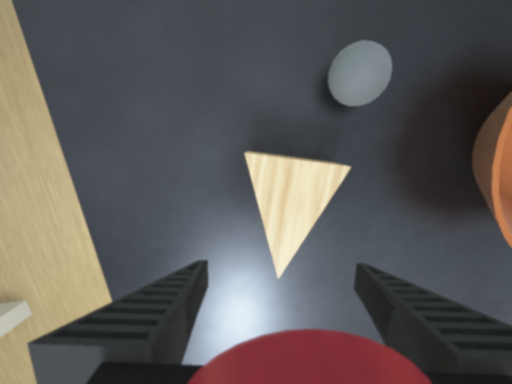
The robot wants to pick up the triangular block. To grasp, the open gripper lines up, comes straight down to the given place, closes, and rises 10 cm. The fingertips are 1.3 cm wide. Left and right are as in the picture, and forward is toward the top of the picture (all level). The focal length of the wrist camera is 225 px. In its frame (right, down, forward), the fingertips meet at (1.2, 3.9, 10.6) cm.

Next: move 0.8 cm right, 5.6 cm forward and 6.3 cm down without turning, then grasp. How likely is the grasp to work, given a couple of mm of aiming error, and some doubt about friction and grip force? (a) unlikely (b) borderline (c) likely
b
